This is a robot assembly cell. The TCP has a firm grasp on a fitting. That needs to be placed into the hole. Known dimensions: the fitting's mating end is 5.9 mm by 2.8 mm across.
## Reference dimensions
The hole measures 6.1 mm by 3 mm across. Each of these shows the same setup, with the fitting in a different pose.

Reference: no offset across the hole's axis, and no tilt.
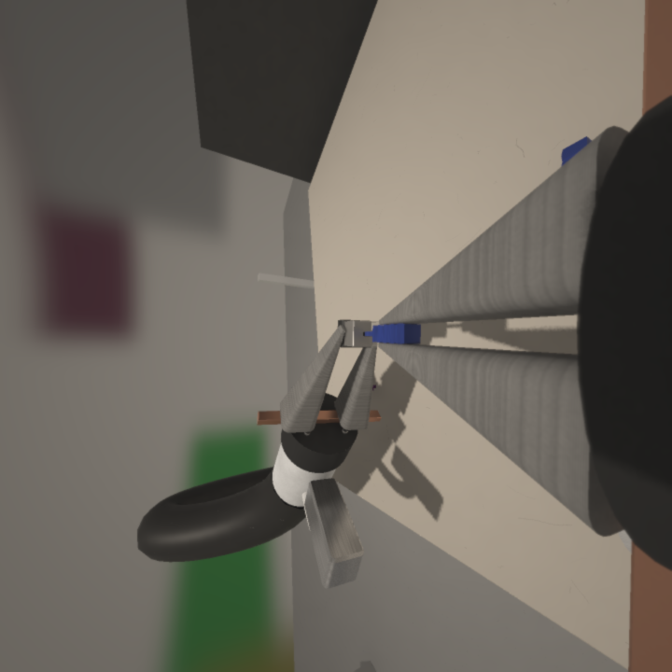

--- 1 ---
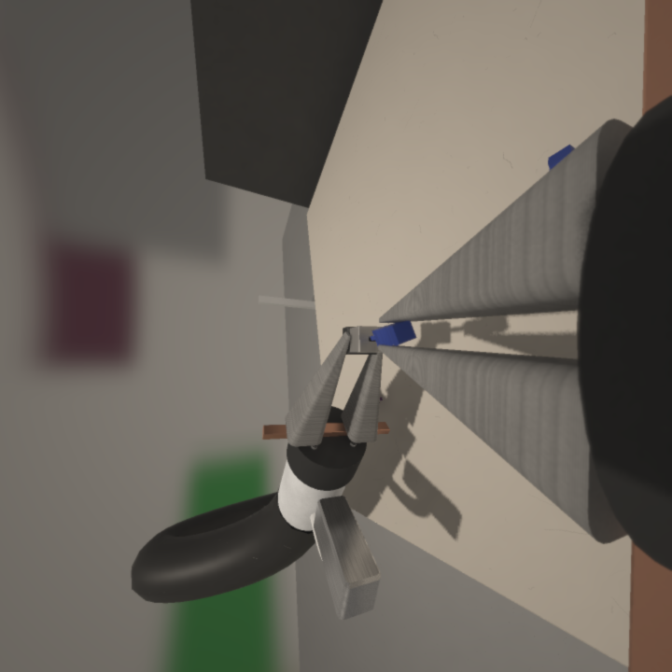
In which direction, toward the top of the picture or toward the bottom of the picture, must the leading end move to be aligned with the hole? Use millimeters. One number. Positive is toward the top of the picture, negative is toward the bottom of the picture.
-1.1
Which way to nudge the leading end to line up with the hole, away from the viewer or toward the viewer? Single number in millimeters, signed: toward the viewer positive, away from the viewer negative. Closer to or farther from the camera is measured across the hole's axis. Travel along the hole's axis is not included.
0.6

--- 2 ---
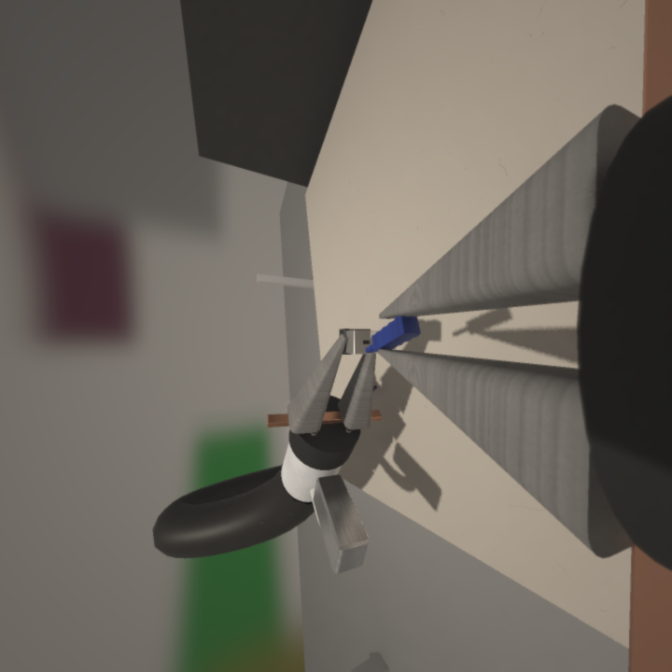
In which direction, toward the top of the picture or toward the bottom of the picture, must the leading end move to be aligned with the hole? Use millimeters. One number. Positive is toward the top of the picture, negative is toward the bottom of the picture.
5.3
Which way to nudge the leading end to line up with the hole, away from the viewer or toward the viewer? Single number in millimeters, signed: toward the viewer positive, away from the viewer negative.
-5.4

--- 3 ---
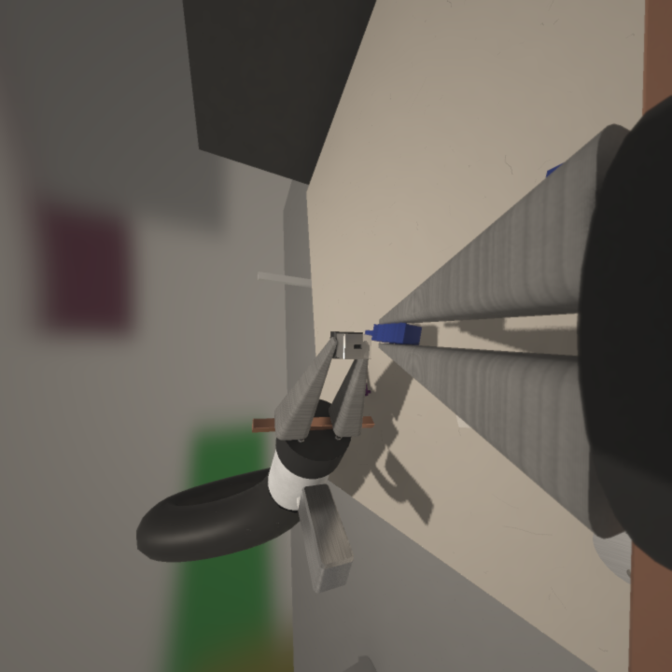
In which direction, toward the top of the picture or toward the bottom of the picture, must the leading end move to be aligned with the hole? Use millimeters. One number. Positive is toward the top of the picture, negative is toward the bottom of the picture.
-9.3
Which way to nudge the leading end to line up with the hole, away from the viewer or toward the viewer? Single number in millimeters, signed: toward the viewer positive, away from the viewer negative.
3.4

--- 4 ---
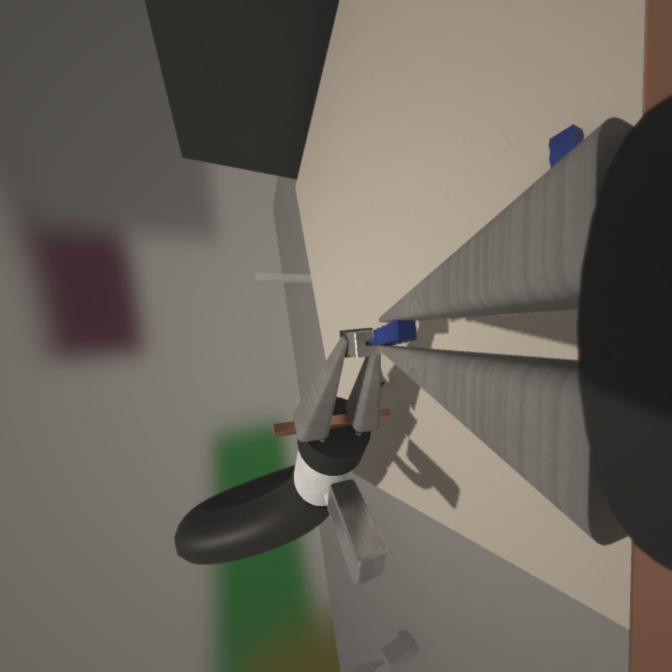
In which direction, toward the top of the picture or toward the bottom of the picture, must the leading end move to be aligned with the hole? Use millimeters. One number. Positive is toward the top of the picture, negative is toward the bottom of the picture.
-1.8
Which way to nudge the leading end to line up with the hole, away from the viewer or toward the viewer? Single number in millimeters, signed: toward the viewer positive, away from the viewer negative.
-0.2

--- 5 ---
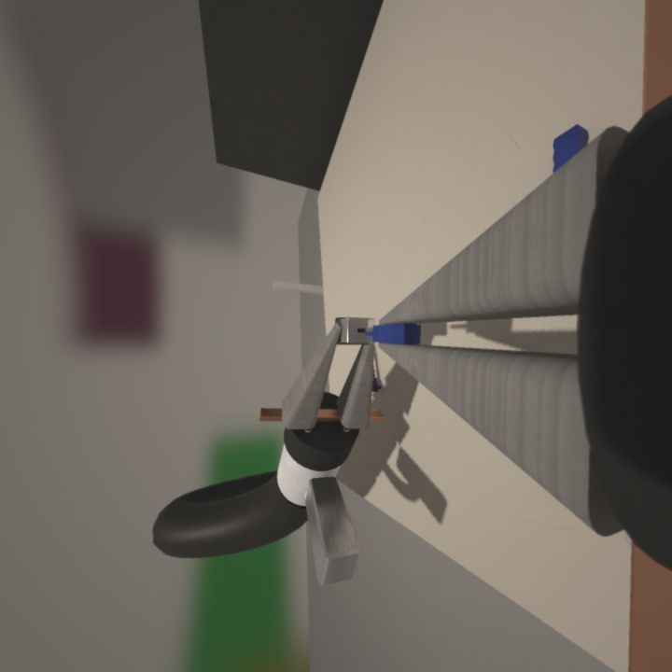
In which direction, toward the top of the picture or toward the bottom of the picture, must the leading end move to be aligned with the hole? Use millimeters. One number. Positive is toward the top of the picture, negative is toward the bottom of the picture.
2.7
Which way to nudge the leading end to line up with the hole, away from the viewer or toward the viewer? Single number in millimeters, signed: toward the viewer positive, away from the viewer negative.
2.5
